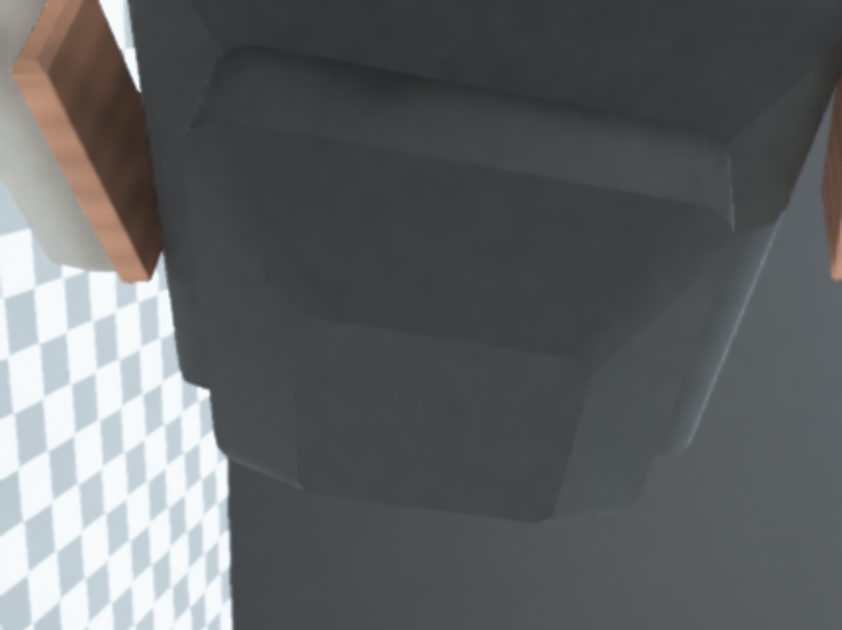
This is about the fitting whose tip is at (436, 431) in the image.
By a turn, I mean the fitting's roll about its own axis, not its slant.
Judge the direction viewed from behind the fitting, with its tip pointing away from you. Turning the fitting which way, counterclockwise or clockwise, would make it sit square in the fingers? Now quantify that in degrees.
13.4 degrees clockwise
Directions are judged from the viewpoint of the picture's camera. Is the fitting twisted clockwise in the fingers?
yes
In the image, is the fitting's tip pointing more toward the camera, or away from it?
toward
